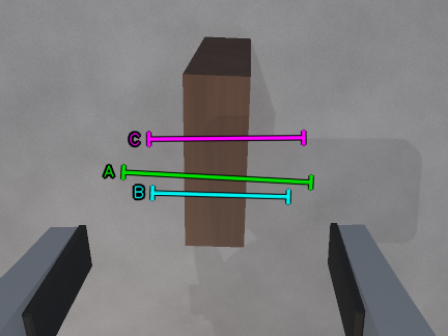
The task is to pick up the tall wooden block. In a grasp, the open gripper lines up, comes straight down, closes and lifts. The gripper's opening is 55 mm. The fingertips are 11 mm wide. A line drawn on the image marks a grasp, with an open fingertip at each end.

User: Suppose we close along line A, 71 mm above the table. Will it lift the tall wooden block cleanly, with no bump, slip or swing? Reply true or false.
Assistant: false
